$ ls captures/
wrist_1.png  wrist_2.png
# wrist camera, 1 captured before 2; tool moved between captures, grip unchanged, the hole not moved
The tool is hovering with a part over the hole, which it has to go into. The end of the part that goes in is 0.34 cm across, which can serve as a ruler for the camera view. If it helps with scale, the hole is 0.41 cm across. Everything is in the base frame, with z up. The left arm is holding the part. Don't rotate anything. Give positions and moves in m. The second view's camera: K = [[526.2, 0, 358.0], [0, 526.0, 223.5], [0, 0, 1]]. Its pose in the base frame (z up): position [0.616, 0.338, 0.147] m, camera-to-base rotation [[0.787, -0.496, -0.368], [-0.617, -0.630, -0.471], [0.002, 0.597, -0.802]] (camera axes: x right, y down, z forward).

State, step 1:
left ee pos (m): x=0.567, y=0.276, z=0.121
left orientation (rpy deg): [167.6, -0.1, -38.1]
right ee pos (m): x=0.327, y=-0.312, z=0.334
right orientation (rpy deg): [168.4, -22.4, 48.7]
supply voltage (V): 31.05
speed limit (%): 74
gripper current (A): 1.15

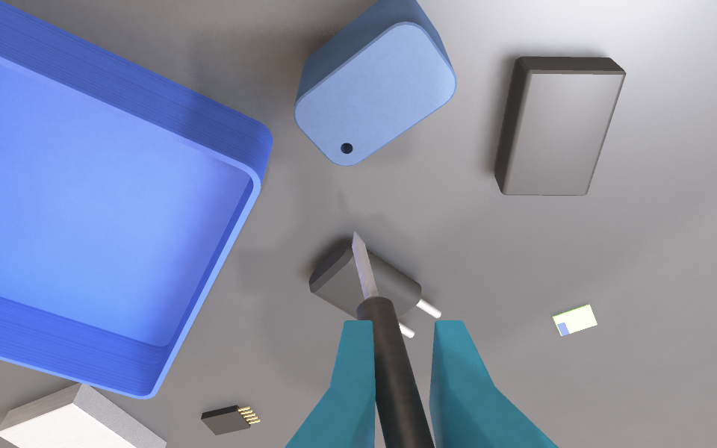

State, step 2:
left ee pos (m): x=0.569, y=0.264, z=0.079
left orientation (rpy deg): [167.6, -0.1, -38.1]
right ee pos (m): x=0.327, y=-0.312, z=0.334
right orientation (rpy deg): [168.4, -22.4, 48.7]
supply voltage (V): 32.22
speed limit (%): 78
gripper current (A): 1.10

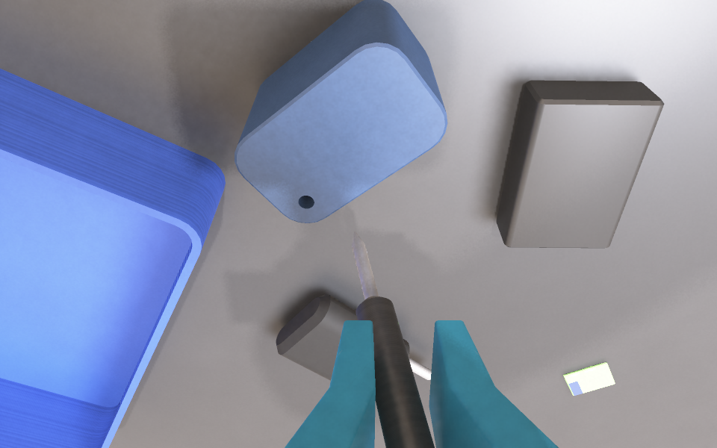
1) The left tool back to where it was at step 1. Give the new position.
x=0.567, y=0.276, z=0.121

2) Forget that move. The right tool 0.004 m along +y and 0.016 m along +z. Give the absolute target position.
x=0.327, y=-0.308, z=0.350
